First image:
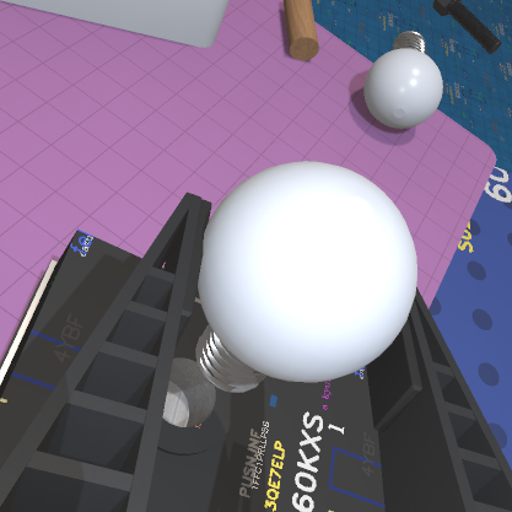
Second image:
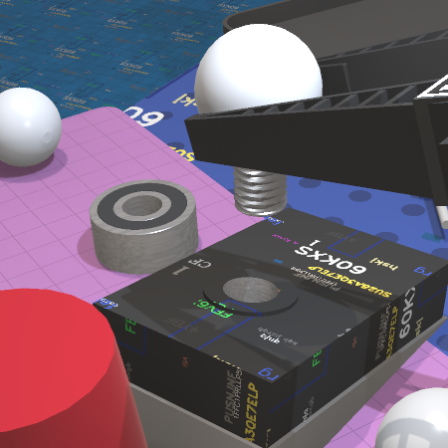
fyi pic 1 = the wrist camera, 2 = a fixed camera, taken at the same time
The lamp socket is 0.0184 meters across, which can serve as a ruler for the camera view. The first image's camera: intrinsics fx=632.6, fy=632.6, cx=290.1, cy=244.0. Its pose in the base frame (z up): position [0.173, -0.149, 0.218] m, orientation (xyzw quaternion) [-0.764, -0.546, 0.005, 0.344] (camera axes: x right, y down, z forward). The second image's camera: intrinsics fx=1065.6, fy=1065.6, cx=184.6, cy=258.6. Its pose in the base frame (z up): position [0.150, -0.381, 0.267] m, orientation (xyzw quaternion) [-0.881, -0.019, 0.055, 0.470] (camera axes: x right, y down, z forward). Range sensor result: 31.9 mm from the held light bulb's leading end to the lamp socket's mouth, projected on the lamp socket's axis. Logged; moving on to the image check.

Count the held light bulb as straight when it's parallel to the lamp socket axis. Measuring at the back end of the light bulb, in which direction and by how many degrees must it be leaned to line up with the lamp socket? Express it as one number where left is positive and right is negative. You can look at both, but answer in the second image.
-5°

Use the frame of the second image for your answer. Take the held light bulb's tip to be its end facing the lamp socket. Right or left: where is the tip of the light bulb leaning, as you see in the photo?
right

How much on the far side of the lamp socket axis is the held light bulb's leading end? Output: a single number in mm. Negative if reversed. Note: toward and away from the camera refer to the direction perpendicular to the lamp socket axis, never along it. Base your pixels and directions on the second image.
-3

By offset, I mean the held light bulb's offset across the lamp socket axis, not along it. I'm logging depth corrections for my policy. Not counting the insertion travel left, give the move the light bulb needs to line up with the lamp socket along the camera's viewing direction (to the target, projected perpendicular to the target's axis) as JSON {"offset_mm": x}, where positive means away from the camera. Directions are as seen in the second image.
{"offset_mm": 3}

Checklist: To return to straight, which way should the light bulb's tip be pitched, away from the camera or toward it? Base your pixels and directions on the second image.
The tip should be pitched 7° toward the camera.
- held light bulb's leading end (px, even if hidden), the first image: (231, 357)
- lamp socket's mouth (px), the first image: (183, 391)
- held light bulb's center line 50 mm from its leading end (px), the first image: (335, 237)
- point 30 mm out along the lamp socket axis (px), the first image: (238, 352)
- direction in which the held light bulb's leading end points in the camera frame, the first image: [-0.40, 0.52, 0.75]
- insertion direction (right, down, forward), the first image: [-0.53, 0.46, 0.71]
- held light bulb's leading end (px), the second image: (260, 204)
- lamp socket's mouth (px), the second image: (250, 289)
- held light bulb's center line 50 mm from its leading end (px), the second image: (257, 53)
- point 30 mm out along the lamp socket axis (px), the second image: (256, 205)
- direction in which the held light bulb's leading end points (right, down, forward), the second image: [0.06, 0.85, 0.53]
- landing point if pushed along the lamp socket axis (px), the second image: (253, 294)
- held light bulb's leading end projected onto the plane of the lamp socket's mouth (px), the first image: (173, 399)

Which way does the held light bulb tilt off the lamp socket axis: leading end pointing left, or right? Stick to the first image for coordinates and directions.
right

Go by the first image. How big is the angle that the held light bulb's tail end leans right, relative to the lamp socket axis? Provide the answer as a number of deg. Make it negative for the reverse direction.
-8

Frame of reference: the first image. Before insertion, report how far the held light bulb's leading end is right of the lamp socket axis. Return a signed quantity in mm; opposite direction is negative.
-3

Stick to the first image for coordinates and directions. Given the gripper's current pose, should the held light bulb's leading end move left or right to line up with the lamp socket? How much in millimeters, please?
right, 3 mm
